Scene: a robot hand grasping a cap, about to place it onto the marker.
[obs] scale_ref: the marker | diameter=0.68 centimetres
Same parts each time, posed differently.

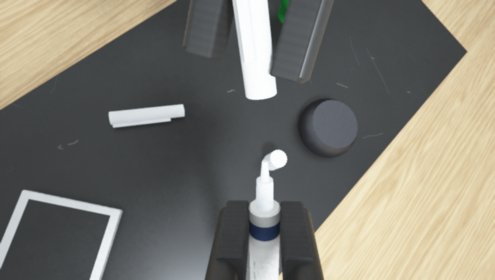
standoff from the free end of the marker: 24.6 mm

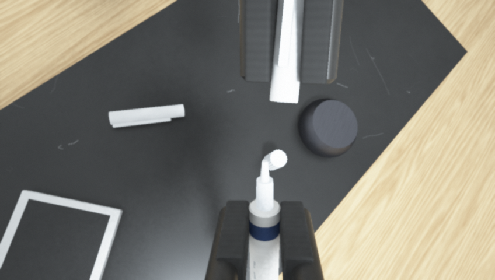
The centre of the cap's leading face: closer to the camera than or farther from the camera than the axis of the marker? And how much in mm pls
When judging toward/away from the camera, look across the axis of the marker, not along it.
8.9 mm farther
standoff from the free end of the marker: 19.7 mm

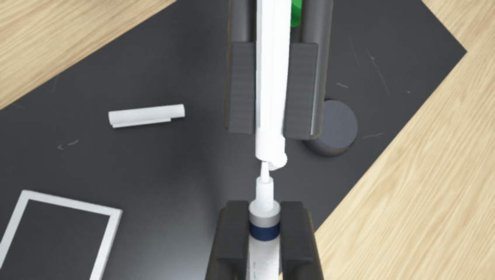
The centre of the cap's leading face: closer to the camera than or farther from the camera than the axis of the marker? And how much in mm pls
0.6 mm closer
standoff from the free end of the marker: 2.6 mm
